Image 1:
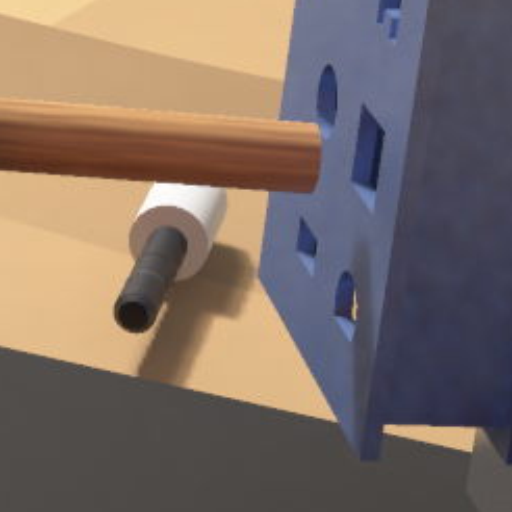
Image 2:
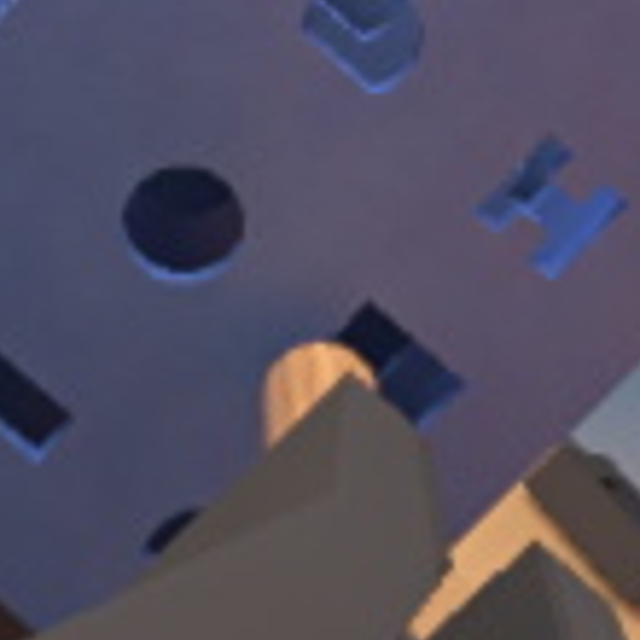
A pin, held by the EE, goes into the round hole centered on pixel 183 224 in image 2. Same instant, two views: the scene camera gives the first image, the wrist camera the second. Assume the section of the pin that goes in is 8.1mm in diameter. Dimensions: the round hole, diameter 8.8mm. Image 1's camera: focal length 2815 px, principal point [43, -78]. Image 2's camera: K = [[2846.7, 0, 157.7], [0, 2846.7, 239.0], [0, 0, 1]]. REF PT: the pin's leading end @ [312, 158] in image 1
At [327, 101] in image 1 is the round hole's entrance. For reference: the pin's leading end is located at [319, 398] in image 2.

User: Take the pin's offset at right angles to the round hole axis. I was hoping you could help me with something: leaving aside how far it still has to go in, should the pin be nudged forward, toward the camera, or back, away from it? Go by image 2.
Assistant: forward
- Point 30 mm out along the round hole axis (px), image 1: [79, 88]
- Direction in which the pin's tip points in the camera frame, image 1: [0.98, 0.09, 0.16]
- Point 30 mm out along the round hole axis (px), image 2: [175, 361]
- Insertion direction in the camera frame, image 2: [0.02, -0.29, 0.96]
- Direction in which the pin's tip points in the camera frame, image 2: [0.02, -0.26, 0.97]
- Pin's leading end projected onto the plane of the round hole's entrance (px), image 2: [317, 374]
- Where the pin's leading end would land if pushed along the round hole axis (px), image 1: [356, 160]
